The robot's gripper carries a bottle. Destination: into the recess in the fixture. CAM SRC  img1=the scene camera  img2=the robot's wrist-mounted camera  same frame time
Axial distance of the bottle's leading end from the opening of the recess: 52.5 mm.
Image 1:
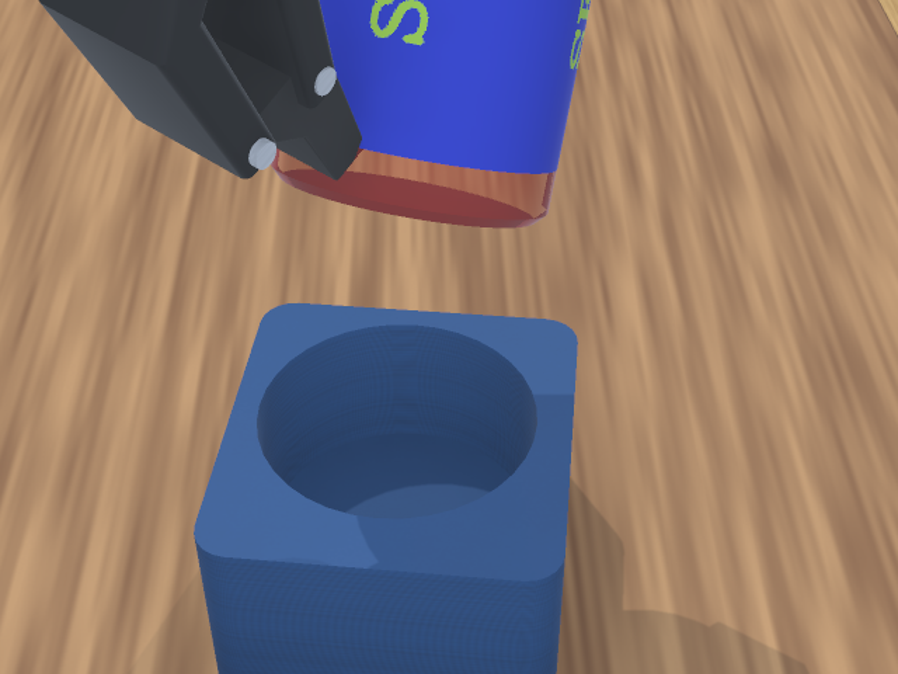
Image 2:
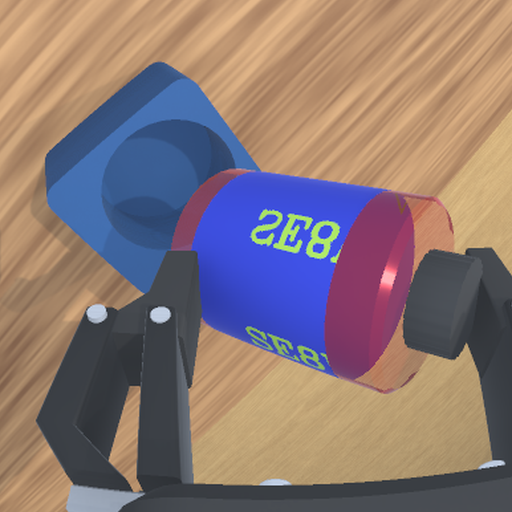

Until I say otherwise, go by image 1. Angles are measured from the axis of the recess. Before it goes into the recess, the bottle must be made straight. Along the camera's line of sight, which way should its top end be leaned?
Toward the camera

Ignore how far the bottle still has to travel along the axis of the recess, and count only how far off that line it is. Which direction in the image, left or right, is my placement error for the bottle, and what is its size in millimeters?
Right, 3.5 mm

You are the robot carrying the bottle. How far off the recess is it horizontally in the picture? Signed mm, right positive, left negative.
+3.5 mm

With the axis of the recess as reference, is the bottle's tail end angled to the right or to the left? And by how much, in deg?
Right, 12°

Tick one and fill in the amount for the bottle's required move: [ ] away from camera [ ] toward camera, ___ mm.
Toward camera, 3.2 mm

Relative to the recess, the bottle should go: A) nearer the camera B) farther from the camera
A
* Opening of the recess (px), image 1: (397, 414)
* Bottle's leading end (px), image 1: (408, 197)
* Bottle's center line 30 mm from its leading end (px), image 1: (436, 35)
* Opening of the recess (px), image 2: (171, 187)
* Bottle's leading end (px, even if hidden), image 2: (226, 247)
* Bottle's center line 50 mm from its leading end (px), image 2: (362, 283)
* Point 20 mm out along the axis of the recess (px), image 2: (184, 207)
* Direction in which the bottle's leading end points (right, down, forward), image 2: [-0.78, -0.14, 0.61]
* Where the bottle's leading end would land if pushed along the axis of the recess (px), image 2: (182, 186)
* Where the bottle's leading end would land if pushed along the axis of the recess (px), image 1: (413, 403)
